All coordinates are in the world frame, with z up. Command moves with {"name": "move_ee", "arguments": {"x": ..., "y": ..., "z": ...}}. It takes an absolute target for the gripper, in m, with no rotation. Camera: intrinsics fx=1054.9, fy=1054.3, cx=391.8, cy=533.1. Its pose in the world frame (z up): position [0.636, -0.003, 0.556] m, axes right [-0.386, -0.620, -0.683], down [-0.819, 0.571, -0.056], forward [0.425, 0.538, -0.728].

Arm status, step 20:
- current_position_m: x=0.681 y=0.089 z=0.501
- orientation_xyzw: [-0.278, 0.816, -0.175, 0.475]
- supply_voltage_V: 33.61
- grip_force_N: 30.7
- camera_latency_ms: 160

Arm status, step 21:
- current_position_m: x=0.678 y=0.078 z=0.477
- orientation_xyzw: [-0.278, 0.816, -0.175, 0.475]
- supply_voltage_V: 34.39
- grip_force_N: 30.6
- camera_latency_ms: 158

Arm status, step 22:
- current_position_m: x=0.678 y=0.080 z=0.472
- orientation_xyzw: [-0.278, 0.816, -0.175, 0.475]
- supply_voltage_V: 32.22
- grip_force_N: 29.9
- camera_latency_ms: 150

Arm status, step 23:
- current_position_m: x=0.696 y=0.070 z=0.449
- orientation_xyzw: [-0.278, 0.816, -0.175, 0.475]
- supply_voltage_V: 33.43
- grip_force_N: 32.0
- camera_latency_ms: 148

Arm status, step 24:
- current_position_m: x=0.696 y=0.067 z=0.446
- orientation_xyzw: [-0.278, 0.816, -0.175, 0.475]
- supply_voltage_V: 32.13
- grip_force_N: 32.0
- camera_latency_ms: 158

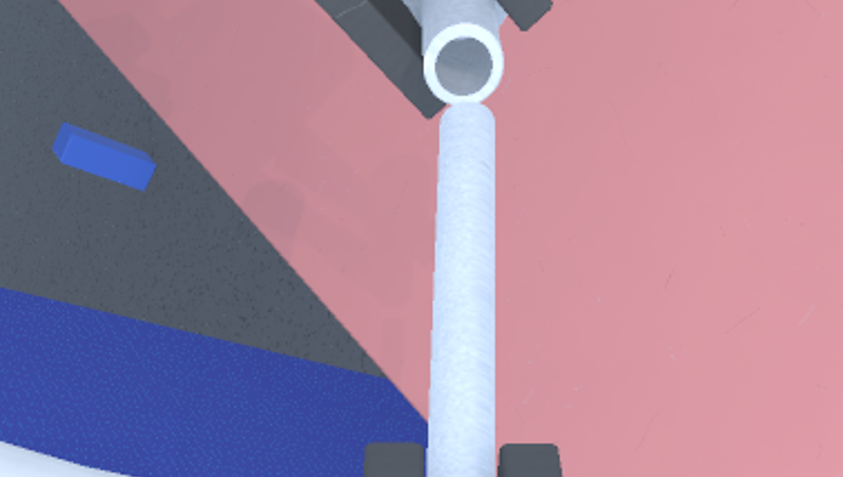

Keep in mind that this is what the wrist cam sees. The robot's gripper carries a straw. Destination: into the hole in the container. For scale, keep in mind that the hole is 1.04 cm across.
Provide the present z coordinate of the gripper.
0.446 m
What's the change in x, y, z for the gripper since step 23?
x=0.000 y=-0.003 z=-0.003
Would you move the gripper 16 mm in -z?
{"name": "move_ee", "arguments": {"x": 0.696, "y": 0.067, "z": 0.430}}
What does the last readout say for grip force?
32.0 N
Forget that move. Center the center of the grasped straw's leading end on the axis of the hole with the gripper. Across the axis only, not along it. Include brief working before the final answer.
Now at x=0.696 y=0.067 z=0.446
Move by x=0.001 y=-0.003 z=0.003
x: 0.696 + 0.001 = 0.697
y: 0.067 - 0.003 = 0.064
z: 0.446 + 0.003 = 0.449
=> {"name": "move_ee", "arguments": {"x": 0.697, "y": 0.064, "z": 0.449}}
